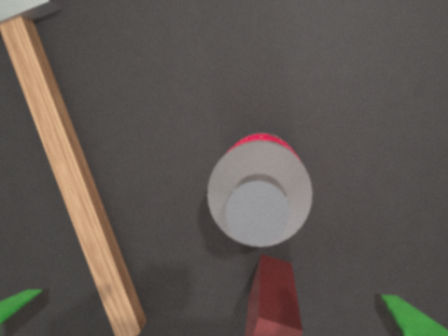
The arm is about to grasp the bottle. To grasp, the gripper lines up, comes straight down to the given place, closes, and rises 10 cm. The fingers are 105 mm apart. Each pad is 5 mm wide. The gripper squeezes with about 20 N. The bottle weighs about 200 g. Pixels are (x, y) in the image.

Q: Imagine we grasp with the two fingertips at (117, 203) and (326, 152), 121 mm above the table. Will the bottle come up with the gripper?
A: No.
